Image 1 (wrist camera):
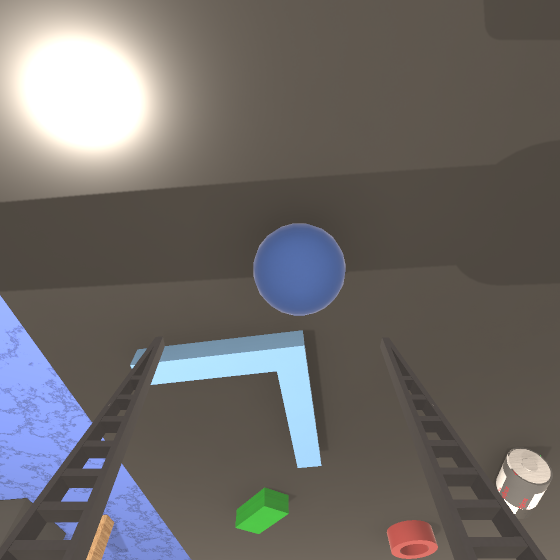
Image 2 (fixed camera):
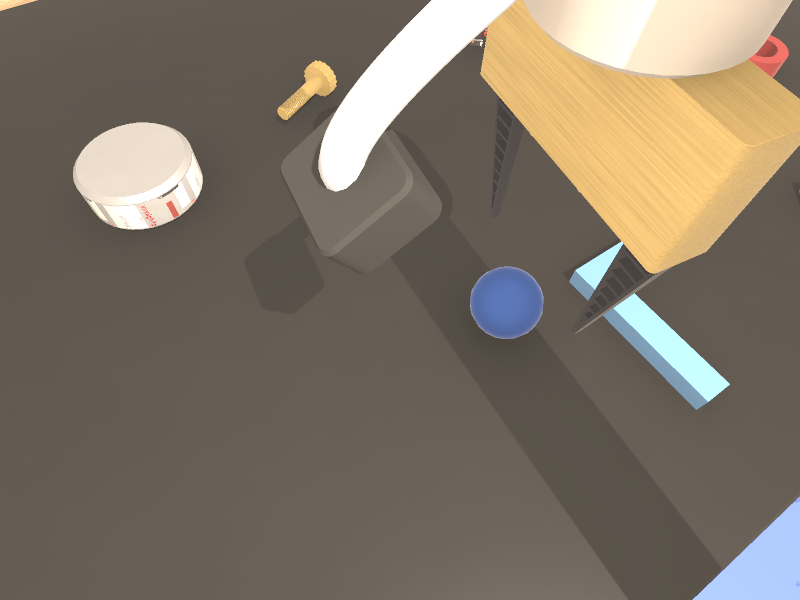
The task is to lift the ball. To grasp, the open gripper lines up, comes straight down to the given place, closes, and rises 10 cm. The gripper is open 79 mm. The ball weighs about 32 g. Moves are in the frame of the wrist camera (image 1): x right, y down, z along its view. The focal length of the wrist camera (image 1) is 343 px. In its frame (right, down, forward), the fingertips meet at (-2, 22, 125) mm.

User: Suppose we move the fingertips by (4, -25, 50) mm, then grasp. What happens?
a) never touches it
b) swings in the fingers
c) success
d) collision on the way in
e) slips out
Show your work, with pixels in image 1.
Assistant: Open fingertips: (204, 275) and (359, 276)
Their height above the table: 26 mm
Way in: clear.
The fingers overlap it by 21 mm from their tips.
Width at the pads: 45 mm
Once gripped, the pads press on it about 10° from head-on.
Weight: about 32 g
Center of mass: (299, 269), 2 mm horizontally from the middle of where it's gripped
The pads can hold that.
Answer: c

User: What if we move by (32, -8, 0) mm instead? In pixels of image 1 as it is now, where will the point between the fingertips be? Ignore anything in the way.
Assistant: (362, 318)

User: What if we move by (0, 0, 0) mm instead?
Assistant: (273, 341)
